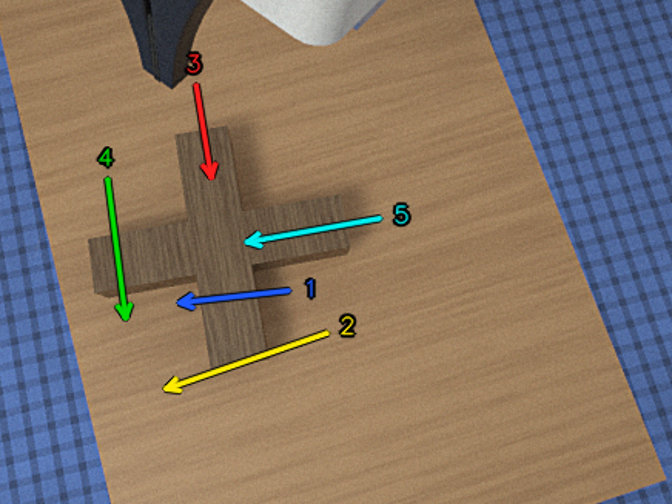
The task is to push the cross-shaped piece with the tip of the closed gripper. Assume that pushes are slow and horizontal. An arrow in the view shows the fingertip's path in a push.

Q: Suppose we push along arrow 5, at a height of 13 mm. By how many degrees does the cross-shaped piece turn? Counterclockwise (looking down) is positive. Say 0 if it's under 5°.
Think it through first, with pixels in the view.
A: The push goes from (379, 218) to (247, 242).
In the view, it goes mostly left.
The center of mass is at (222, 247).
The push's line passes through the center of mass.
Pushing left, through the center of mass, slides it with almost no turn.
Answer: 0
